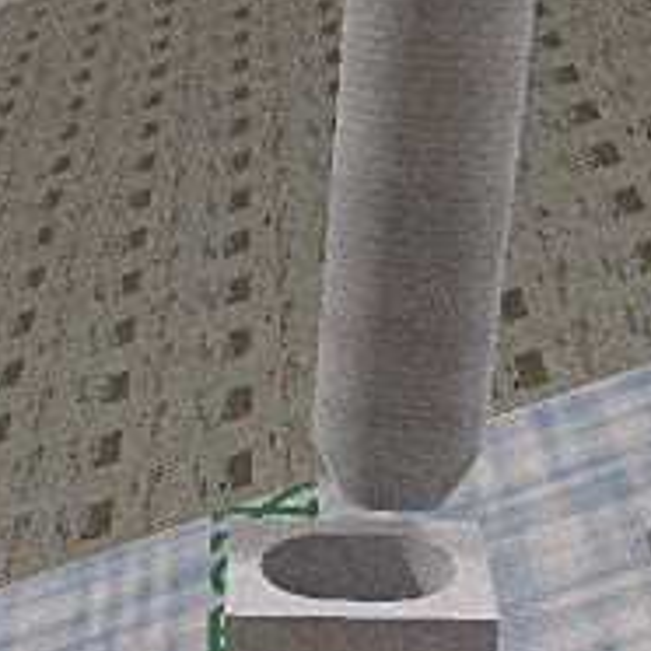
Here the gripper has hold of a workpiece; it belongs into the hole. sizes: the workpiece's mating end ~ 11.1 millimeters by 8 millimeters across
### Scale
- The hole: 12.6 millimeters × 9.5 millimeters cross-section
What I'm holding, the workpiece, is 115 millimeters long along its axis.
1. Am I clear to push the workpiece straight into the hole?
Not yet. Swing the workpiece's tail end 2 degrees left and 6 degrees toward the camera, pivoting on its leading end. Shift the workpiece 2 mm left and 5 mm toward the camera. Then push it straight in.
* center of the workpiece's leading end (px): (392, 499)
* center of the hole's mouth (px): (358, 566)
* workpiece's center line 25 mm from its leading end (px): (429, 107)
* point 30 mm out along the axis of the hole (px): (377, 91)
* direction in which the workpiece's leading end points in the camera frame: [-0.06, 0.92, 0.39]
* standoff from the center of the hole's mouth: 3 mm
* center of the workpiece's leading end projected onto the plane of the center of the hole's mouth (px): (391, 535)
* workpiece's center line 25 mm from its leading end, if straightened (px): (411, 115)
